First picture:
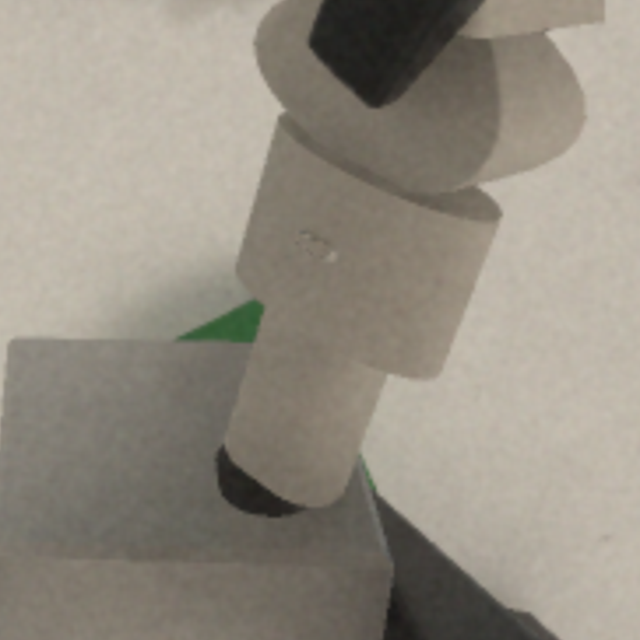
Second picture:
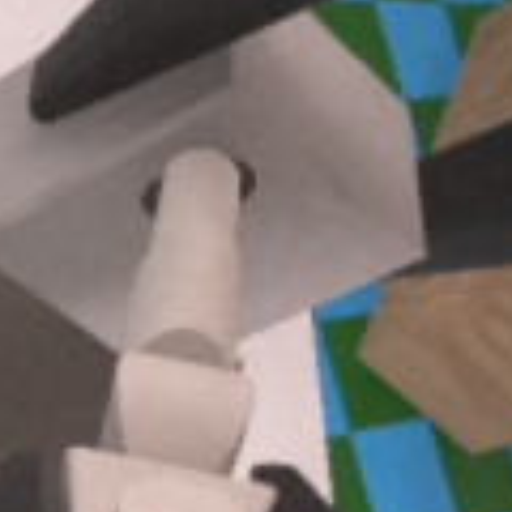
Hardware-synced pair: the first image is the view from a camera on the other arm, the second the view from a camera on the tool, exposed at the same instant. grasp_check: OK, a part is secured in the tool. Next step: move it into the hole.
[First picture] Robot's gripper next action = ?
Swing the part's back end 10° left, pivoting on its leading end. Roll it 41° clockwise, as seen from its back end. Shift the part 1.2 mm left and 0.7 mm away from the camera. Then guide it straight in.
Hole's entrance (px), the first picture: [263, 475]
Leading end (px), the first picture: [282, 468]
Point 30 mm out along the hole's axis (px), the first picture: [306, 69]
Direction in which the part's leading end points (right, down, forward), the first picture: [-0.16, 0.85, 0.51]
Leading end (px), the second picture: [198, 191]
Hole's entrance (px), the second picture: [198, 191]
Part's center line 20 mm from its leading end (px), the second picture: [175, 371]
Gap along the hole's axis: 1.2 mm
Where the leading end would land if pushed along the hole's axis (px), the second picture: [198, 180]
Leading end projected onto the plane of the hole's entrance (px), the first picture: [280, 482]
